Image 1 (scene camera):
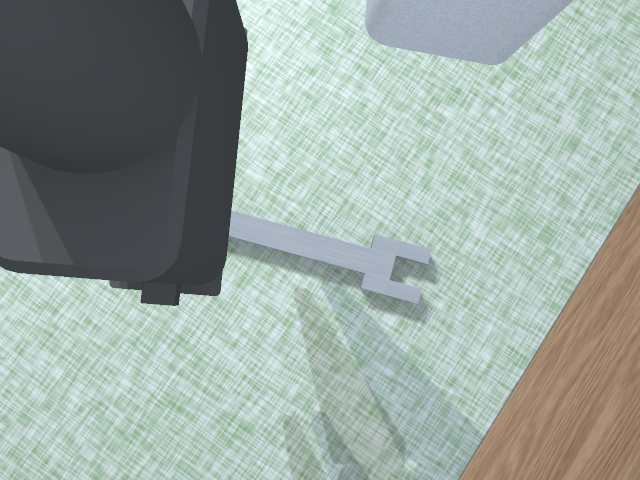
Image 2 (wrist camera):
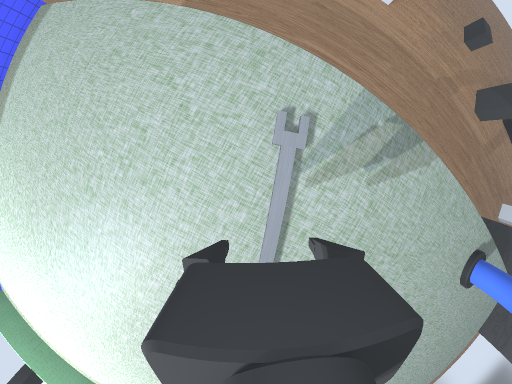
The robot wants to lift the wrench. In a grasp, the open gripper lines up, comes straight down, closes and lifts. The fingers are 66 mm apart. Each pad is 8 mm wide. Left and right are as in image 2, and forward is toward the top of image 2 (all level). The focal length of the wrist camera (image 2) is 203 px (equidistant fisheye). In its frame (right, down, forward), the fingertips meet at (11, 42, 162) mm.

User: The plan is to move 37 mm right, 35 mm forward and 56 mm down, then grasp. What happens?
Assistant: It's held firmly, and lifts cleanly.

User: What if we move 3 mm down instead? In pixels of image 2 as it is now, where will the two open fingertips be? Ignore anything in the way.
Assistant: (228, 242) and (307, 240)

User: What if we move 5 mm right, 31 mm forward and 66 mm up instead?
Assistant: (220, 239) and (354, 233)
